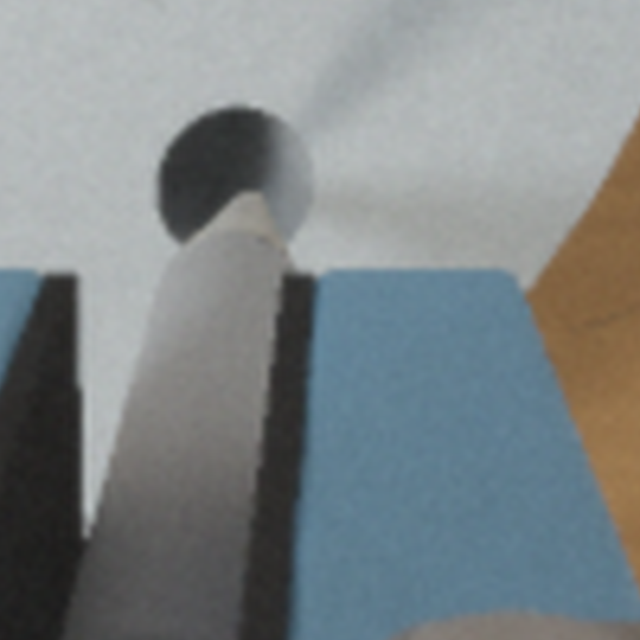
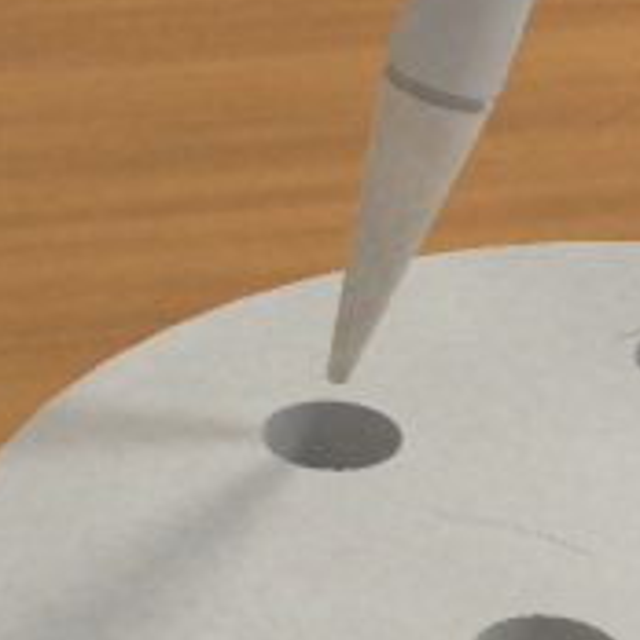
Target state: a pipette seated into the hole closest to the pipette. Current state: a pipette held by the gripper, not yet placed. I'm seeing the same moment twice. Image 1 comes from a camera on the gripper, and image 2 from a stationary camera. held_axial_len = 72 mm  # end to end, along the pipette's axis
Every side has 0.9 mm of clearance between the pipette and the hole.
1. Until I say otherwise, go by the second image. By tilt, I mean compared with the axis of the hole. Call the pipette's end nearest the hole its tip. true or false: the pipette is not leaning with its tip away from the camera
true
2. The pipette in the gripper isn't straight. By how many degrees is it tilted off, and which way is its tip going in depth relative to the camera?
5°, tip toward the camera
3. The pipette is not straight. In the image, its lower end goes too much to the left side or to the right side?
left
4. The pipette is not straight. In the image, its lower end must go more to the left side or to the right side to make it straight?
right
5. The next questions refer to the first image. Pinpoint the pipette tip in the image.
[249, 203]
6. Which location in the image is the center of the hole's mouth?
[235, 186]
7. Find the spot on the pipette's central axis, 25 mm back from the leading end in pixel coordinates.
[226, 333]
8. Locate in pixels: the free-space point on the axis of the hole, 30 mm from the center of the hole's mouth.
[381, 327]
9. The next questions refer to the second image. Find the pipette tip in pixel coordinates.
[336, 379]
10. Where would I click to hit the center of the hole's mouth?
[331, 435]
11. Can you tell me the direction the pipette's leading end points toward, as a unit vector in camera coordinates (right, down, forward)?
[-0.32, 0.90, 0.30]
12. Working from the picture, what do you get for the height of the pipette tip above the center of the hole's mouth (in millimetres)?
3.8
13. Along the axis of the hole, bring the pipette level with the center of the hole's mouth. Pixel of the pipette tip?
[332, 434]
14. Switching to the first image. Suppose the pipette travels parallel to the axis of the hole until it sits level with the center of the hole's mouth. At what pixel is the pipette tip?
[234, 188]
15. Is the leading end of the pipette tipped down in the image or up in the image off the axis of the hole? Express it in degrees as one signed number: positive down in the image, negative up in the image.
-1
